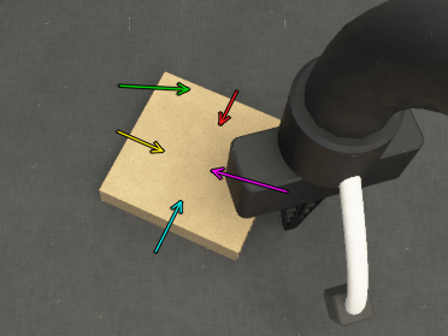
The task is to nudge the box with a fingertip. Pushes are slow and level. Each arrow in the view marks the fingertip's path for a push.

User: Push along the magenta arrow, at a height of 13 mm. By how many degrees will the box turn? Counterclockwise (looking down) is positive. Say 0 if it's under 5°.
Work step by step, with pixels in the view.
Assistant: The push goes from (286, 191) to (212, 170).
In the view, it goes mostly left.
The center of mass is at (199, 163).
The push's line passes through the center of mass.
Pushing left, through the center of mass, slides it with almost no turn.
Answer: 0
